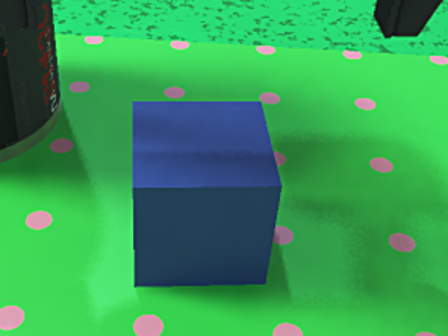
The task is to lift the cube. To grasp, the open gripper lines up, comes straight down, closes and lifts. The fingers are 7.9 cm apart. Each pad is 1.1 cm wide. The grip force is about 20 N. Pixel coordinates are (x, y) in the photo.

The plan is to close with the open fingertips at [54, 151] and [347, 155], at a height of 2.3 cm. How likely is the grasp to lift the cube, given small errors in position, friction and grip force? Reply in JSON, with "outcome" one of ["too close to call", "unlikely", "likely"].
{"outcome": "likely"}
